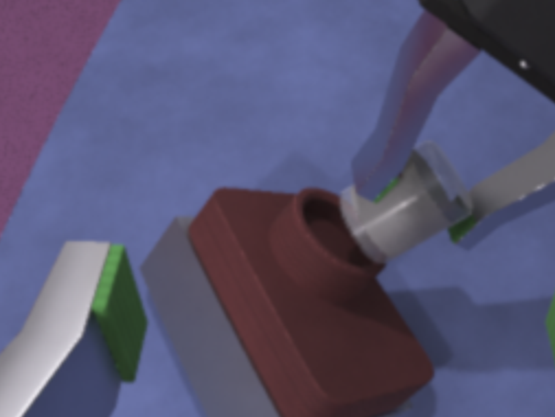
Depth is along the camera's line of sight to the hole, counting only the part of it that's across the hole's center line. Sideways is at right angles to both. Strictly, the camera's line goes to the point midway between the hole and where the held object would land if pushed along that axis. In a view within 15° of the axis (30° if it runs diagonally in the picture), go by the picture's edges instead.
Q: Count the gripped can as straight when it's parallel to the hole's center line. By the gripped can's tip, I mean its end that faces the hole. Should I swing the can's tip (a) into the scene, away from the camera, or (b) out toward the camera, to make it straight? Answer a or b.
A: a
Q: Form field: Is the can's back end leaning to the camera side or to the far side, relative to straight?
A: The back end leans 9° to the far side.
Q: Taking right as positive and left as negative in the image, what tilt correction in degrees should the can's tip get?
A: 16°
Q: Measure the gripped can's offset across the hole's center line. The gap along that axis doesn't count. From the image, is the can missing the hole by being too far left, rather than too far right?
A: No
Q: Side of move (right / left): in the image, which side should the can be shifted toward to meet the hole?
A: Left
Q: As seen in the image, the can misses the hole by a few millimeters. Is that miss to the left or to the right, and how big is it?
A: To the right, 6 mm
